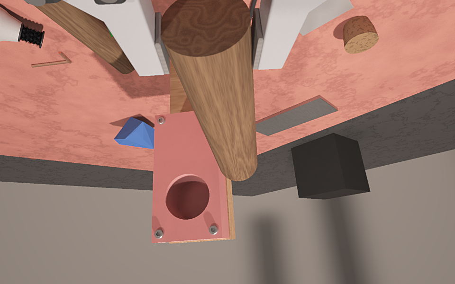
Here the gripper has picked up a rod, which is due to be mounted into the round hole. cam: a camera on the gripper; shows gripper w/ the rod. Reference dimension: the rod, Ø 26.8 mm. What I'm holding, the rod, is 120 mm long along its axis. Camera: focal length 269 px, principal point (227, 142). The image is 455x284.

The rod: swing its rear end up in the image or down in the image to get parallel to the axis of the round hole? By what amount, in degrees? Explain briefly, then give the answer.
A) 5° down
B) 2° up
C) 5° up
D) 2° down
Tip at (238, 162)
50 mm back along its center line: (230, 130)
If it were straight, that would be at (230, 137)
The difference has a component of 7.5 px up in the image
At about 1.78 px/mm, that's 7.5 / 1.78 = 4.2 mm
Its rear end leans asin(4.2 / 50) = 5° that way, so its tip points down in the image
So: A

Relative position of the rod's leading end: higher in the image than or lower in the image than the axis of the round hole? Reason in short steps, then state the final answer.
Tip at (238, 162), round hole at (187, 196)
Gap along the axis ≈ 4.9 mm
Pushed straight in, it lands at (238, 164)
Its miss has a component of 30.5 px up in the image
Scale that way ≈ 1.4 px/mm
Offset = 30.5 / 1.4 = 21.8 mm
So: Higher

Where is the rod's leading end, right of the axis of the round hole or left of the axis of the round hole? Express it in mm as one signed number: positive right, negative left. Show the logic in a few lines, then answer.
Tip at (238, 162), round hole at (187, 196)
Gap along the axis ≈ 4.9 mm
Pushed straight in, it lands at (238, 164)
Its miss has a component of 51.1 px right
Scale that way ≈ 1.4 px/mm
Offset = 51.1 / 1.4 = 36.5 mm
So: 36.5

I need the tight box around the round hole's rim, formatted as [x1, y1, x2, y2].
[165, 173, 209, 219]

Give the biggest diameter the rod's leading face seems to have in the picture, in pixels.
38 px

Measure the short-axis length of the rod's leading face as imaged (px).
36 px

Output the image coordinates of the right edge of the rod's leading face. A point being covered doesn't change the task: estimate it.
(257, 161)

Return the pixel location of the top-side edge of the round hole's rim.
(188, 173)

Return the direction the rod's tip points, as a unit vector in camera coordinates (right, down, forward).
[0.12, 0.41, 0.90]

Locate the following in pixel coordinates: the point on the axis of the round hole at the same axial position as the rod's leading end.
(185, 195)
